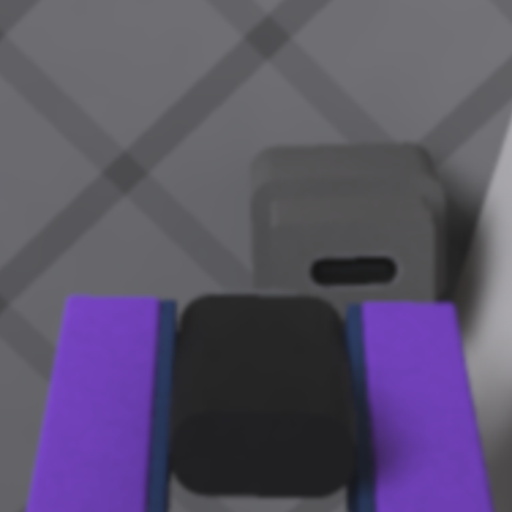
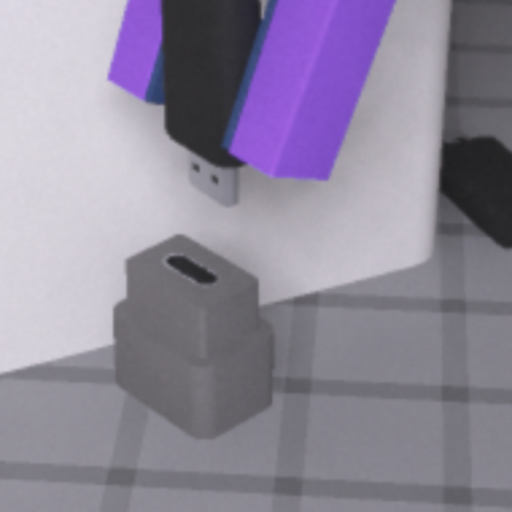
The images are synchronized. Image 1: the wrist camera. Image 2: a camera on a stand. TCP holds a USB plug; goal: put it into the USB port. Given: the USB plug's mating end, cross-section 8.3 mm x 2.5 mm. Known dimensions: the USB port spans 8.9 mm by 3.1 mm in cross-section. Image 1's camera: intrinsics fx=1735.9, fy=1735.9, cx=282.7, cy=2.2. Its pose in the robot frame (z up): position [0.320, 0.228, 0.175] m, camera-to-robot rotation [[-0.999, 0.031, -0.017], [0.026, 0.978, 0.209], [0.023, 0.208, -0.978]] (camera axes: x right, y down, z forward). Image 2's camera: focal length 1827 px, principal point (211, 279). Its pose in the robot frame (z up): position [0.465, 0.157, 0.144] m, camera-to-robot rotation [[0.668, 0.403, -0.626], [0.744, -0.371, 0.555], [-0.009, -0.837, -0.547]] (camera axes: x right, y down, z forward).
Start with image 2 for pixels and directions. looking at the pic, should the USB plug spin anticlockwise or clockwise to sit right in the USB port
anticlockwise

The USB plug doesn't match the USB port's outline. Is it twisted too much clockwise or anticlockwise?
clockwise

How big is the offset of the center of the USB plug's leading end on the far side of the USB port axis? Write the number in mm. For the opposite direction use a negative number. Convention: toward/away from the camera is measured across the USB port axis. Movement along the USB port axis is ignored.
-9.8

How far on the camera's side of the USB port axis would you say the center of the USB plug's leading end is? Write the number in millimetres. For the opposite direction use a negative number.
9.8
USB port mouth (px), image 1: (353, 271)
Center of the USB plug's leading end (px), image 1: (260, 301)
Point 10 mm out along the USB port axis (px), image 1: (360, 309)
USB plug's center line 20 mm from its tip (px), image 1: (261, 394)
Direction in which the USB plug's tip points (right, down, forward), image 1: [-0.02, -0.19, 0.98]
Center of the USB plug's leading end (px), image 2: (214, 193)
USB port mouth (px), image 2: (191, 269)
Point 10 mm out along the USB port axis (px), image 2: (190, 205)
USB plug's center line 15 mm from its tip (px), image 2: (212, 85)
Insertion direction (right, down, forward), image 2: [0.01, 0.84, 0.55]
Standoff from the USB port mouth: 17.5 mm
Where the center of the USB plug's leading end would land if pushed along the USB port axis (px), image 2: (215, 310)
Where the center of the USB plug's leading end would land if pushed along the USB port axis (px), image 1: (258, 234)

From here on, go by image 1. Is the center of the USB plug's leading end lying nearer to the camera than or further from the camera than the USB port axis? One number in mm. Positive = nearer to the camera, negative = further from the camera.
4.8
